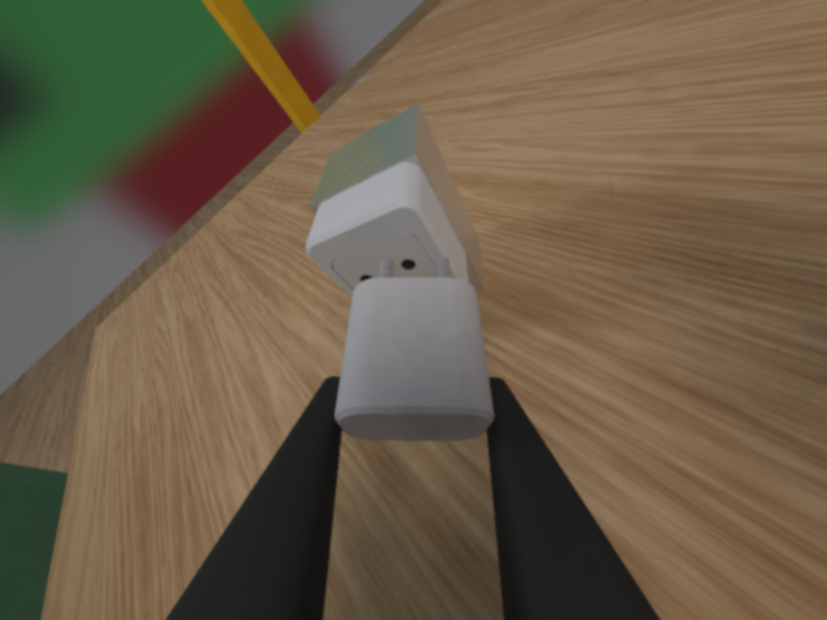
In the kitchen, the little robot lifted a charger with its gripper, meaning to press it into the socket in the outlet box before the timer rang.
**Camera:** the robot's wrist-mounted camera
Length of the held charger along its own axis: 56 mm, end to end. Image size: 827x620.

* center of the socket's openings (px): (387, 272)
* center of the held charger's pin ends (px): (414, 260)
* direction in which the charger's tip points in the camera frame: [0.01, -0.81, 0.59]
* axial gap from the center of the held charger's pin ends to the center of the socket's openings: 8.4 mm
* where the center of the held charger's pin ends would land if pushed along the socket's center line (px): (415, 244)
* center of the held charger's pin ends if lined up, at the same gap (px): (385, 288)
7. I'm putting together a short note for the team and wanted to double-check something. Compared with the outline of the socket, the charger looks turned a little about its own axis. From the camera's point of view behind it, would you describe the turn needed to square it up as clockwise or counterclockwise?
Counterclockwise
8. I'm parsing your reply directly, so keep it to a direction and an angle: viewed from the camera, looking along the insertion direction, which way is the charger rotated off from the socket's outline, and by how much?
clockwise 28°
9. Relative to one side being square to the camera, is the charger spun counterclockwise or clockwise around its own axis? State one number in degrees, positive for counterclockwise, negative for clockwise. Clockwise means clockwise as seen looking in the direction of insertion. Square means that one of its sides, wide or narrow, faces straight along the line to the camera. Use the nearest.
0
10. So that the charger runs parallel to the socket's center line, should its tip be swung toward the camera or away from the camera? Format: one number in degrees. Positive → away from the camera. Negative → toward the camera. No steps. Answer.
1
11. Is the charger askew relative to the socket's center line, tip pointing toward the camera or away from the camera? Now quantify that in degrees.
toward, 1°
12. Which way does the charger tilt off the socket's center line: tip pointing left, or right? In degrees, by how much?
left, 1°
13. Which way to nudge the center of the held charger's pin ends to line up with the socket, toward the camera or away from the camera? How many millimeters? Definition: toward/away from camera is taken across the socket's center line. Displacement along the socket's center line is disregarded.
away, 15.5 mm
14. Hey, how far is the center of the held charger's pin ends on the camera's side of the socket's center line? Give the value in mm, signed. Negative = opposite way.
15.5
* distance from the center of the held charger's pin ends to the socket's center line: 18.3 mm
